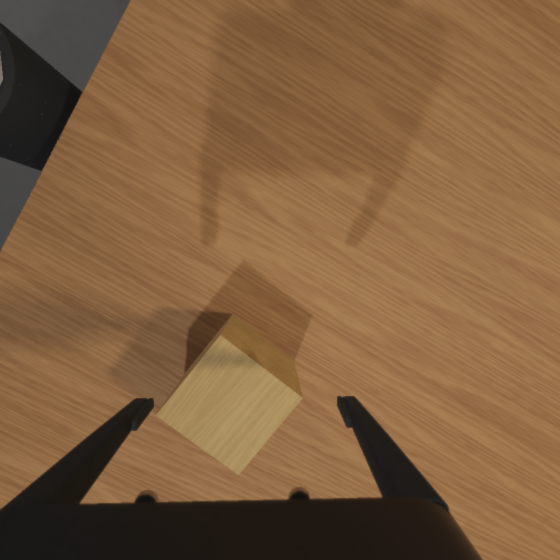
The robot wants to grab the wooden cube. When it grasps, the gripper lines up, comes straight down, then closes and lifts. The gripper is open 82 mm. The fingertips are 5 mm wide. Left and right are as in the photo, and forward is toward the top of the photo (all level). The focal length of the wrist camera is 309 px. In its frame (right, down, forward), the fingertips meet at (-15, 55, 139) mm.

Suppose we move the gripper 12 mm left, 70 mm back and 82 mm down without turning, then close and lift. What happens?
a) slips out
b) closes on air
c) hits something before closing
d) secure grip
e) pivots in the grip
a
